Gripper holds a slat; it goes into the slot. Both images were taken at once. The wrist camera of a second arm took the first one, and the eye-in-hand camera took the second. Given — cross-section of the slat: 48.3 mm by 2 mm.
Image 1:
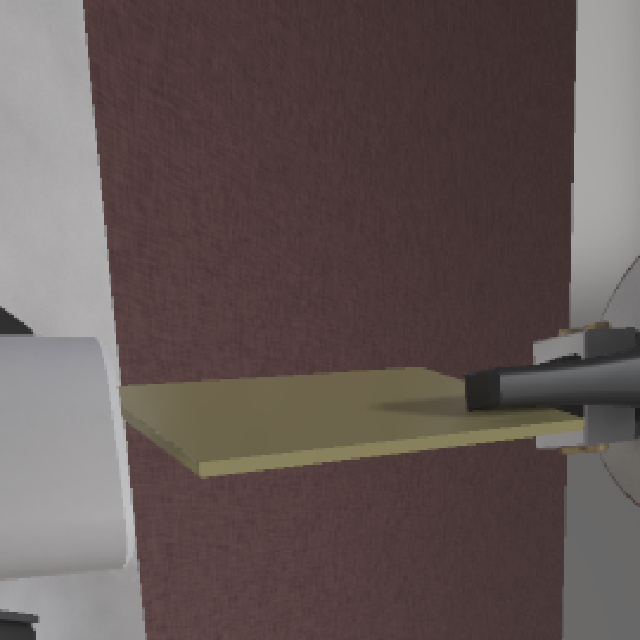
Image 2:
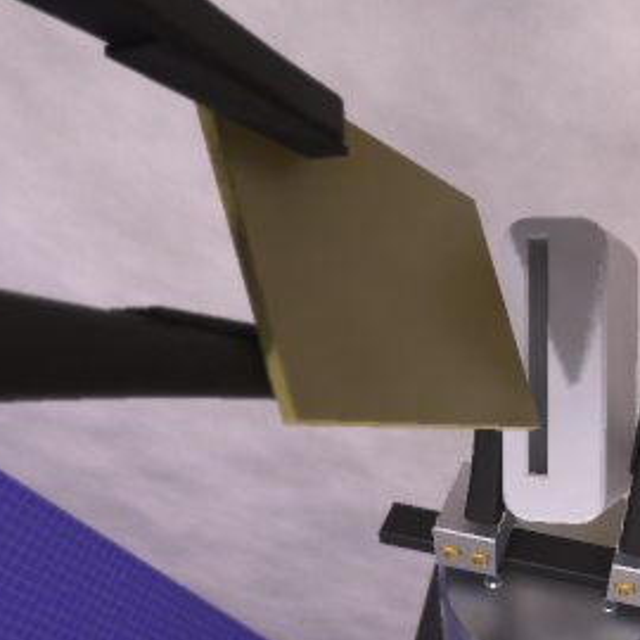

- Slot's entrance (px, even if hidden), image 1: (79, 447)
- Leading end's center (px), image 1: (139, 426)
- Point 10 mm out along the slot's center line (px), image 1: (151, 445)
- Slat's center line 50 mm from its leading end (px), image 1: (406, 402)
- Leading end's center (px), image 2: (503, 314)
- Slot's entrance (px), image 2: (536, 357)
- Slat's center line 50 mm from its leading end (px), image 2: (347, 259)
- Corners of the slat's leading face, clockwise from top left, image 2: (466, 204), (474, 200), (541, 426), (532, 429)
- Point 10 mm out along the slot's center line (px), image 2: (520, 357)
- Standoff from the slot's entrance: 10.3 mm
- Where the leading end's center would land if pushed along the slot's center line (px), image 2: (521, 317)
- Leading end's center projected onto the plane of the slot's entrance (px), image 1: (69, 428)
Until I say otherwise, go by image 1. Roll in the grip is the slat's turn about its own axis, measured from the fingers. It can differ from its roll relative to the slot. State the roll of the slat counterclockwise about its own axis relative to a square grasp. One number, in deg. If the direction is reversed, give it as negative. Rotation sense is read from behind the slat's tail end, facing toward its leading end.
17
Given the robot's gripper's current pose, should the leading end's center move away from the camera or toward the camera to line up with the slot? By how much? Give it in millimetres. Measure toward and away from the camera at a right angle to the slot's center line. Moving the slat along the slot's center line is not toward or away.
Toward, 8.8 mm
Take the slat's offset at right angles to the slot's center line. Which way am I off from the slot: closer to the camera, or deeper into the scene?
Deeper into the scene.
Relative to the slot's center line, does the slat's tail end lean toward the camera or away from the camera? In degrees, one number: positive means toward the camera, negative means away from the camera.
-6
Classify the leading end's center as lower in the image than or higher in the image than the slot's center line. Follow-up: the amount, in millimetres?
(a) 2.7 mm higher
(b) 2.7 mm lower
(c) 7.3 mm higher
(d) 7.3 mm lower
a
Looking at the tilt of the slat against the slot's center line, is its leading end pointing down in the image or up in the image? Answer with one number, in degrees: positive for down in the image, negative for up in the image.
4
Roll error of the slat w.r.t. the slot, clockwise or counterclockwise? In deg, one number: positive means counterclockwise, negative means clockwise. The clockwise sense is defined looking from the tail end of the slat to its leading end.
19
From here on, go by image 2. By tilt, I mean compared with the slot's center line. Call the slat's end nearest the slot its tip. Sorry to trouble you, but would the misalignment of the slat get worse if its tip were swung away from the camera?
No
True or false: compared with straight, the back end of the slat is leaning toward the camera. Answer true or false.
false
